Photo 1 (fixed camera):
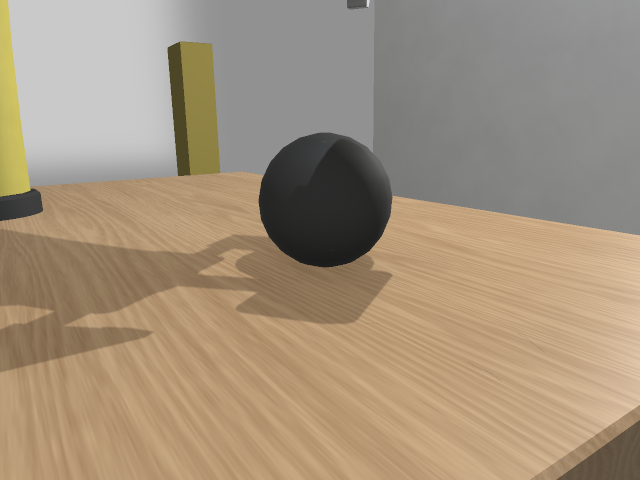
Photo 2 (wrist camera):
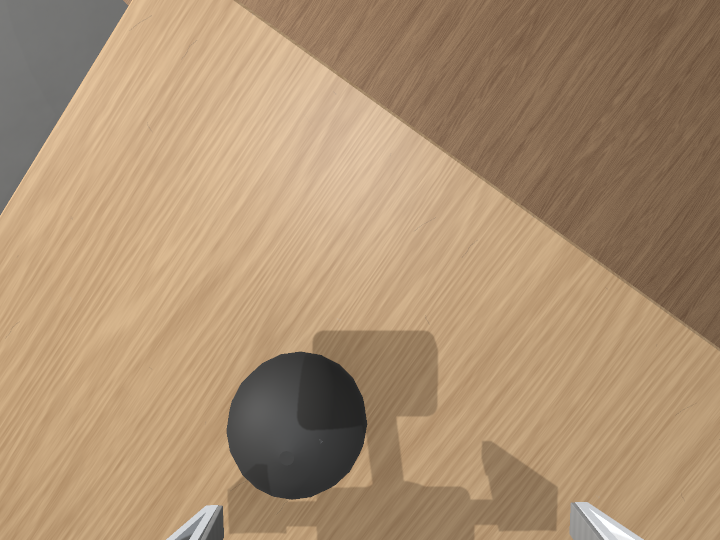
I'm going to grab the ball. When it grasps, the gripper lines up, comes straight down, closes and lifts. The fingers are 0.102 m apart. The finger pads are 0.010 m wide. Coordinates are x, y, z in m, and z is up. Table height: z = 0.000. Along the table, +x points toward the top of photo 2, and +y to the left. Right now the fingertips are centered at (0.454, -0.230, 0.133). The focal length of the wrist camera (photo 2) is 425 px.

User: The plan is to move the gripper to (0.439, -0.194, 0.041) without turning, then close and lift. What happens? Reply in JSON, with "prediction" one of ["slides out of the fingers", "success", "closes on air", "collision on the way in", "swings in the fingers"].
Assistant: {"prediction": "success"}

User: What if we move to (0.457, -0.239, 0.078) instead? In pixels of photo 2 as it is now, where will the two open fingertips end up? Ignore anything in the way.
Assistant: (286, 424) and (526, 422)

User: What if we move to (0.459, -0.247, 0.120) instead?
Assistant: (288, 479) and (603, 476)

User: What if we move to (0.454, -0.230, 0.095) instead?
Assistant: (255, 452) and (520, 449)

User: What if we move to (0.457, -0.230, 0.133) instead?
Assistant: (223, 510) and (570, 507)

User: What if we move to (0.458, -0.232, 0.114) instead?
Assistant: (246, 472) and (547, 470)

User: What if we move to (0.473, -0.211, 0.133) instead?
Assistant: (156, 459) and (506, 456)
